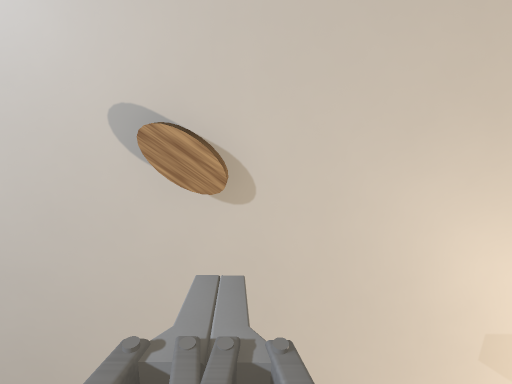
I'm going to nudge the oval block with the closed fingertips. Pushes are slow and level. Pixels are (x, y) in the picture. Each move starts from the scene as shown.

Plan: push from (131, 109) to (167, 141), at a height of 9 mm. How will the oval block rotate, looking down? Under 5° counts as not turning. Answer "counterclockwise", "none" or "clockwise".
none

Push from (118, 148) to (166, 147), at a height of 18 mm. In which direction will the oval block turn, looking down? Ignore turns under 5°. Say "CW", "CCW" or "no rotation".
CW

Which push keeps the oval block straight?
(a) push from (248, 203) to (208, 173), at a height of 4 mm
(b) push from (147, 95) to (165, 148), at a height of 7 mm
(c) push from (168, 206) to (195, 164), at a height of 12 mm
(a)

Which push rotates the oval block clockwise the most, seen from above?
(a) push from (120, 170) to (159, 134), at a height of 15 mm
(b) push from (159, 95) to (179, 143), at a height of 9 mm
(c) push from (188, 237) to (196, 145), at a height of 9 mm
(a)
